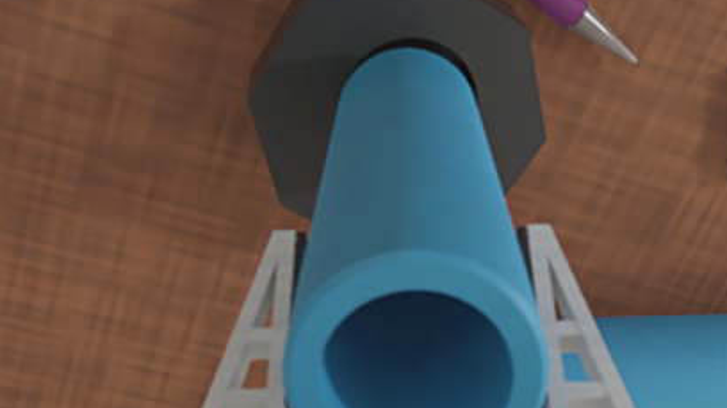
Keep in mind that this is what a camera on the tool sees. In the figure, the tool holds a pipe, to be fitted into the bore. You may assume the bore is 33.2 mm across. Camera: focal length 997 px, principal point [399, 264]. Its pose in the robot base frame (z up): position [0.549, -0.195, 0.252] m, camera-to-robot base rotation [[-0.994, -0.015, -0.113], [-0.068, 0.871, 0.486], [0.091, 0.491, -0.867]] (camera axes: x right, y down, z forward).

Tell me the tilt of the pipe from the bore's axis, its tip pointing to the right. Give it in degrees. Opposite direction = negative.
3
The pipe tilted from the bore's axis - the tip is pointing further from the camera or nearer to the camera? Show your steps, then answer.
Tip at [407, 117]
50 mm back along its center line: [409, 184]
If it were straight, that would be at [432, 212]
The difference has a component of 31.6 px nearer to the camera
At about 4.7 px/mm, that's 31.6 / 4.7 = 6.7 mm
Its rear end leans asin(6.7 / 50) = 8° that way, so its tip points further from the camera
Final answer: Further
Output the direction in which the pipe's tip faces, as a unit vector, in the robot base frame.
[-0.10, 0.11, -0.99]
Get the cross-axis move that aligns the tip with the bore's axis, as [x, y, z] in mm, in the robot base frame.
[-1.6, -0.2, 0.0]
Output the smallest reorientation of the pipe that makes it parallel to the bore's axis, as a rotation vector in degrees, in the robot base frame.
[-6, -6, 0]
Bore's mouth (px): [410, 104]
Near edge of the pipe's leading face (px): [388, 50]
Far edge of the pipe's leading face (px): [424, 181]
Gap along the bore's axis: 8.7 mm
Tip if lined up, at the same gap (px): [413, 117]
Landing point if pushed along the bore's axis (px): [403, 104]
